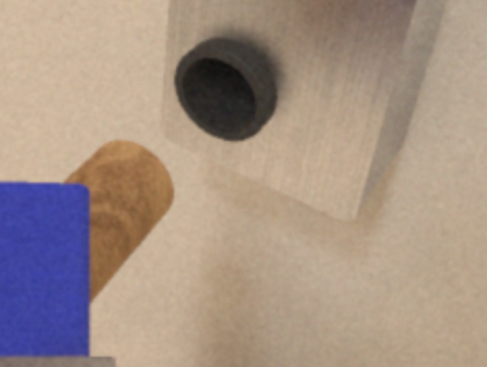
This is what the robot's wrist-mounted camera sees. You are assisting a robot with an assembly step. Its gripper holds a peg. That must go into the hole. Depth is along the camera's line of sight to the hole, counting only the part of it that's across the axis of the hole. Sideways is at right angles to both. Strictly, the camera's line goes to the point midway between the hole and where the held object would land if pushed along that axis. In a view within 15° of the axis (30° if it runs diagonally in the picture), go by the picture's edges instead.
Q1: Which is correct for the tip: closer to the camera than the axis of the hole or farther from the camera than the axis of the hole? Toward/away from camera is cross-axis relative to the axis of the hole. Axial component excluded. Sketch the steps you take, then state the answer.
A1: Tip at (132, 180), hole at (218, 96)
Gap along the axis ≈ 33.1 mm
Pushed straight in, it lands at (216, 102)
Its miss has a component of 5.9 px farther from the camera
Scale that way ≈ 3.25 px/mm
Offset = 5.9 / 3.25 = 1.8 mm
So: Farther
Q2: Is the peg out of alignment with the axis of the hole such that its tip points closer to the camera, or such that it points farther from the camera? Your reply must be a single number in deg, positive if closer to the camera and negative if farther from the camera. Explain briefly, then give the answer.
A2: If it were straight, the peg would be seen about 52° from end-on
It's seen about 45° from end-on
Its back end leans 52 - 45 = 7° closer to the camera, so its tip points farther from the camera
So: -7
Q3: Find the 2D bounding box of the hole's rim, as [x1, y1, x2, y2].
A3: [182, 57, 256, 133]
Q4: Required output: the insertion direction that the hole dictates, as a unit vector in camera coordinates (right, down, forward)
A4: [0.57, -0.47, 0.68]
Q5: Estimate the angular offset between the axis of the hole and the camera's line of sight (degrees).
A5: 43
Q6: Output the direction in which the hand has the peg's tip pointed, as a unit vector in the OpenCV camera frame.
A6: [0.48, -0.43, 0.77]
